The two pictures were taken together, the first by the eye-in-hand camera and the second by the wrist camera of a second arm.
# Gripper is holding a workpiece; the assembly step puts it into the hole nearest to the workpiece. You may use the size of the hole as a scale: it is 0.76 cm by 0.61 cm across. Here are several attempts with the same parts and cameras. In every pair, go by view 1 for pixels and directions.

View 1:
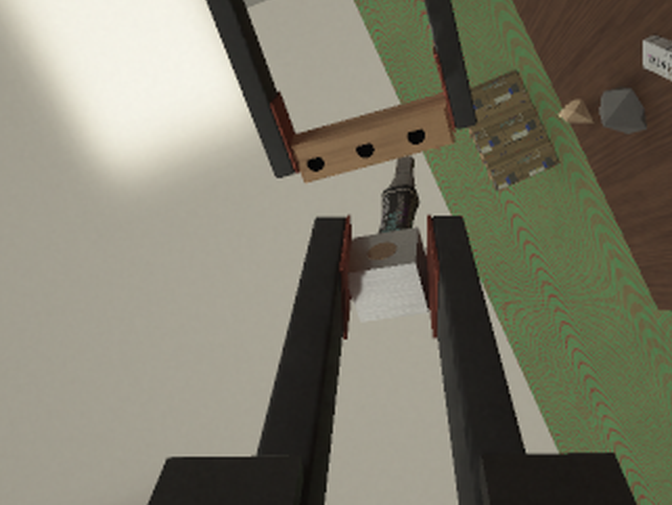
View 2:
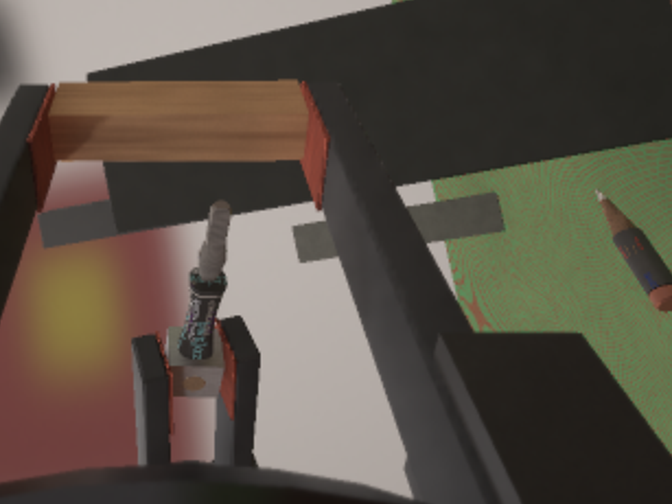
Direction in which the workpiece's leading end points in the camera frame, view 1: [0.08, -0.55, 0.83]

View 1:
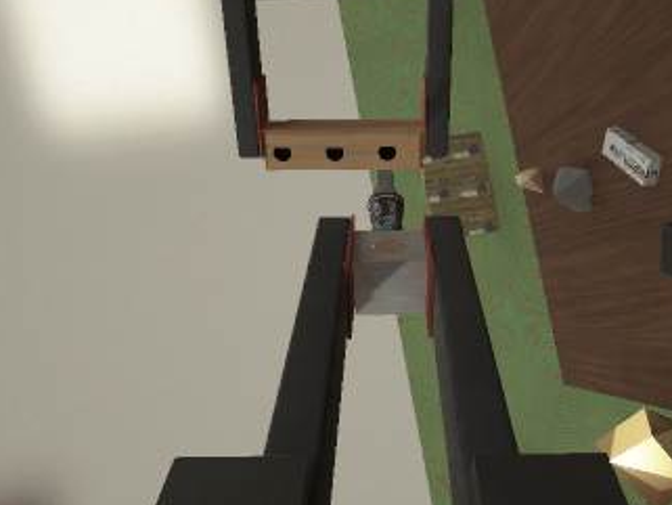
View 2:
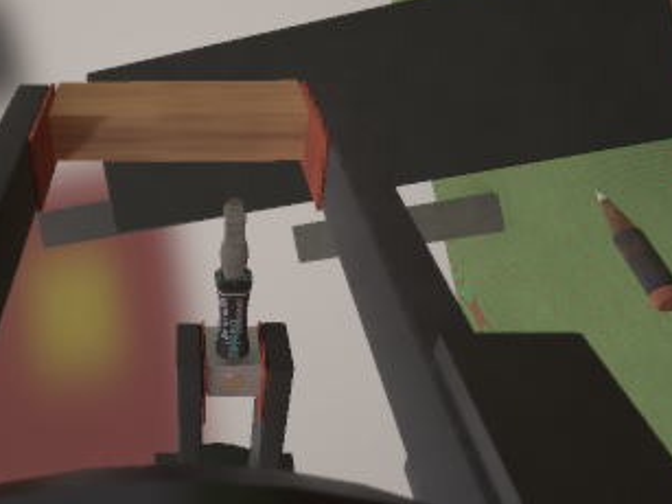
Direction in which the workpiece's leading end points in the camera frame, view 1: [-0.03, -0.47, 0.88]

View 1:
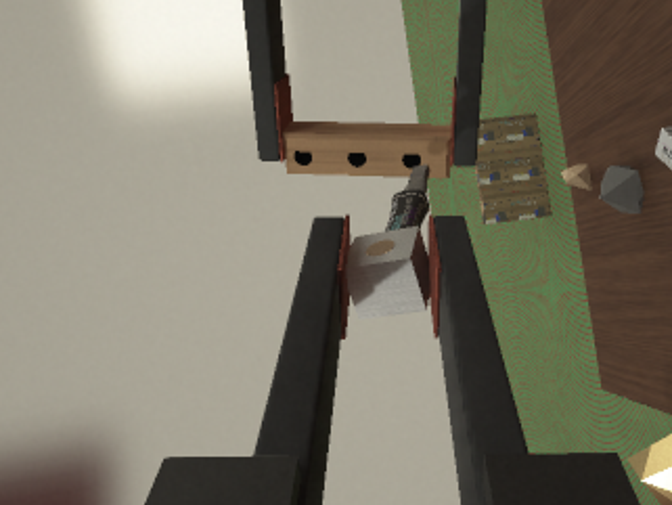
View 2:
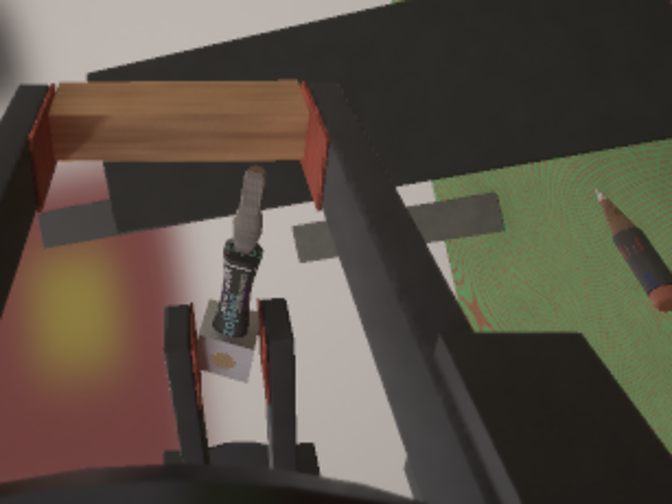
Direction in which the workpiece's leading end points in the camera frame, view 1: [0.17, -0.50, 0.85]

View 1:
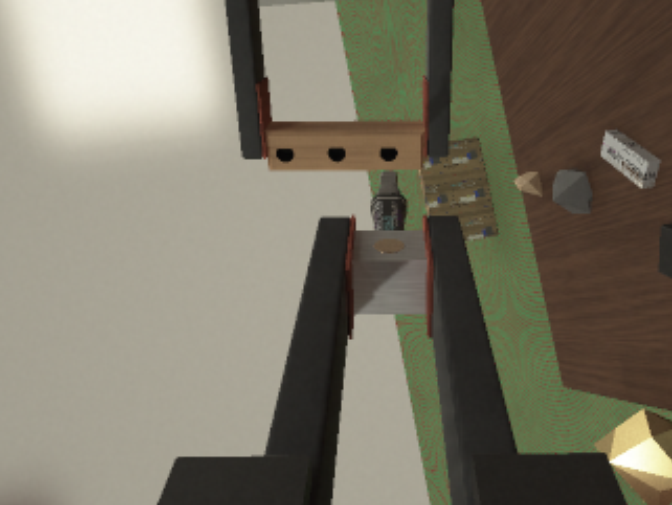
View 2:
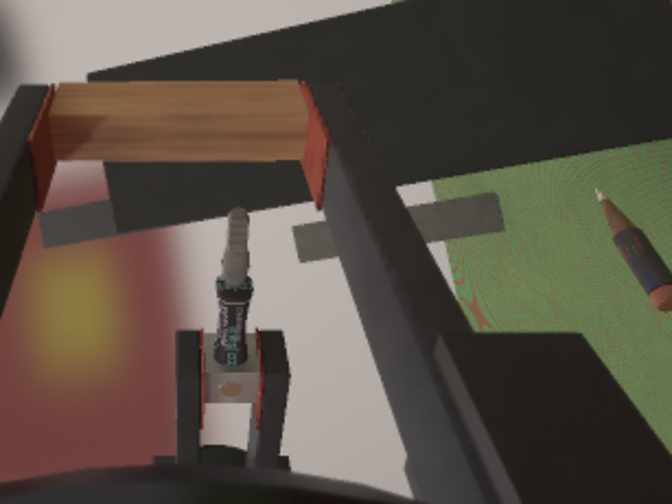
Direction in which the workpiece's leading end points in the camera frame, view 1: [-0.01, -0.46, 0.89]
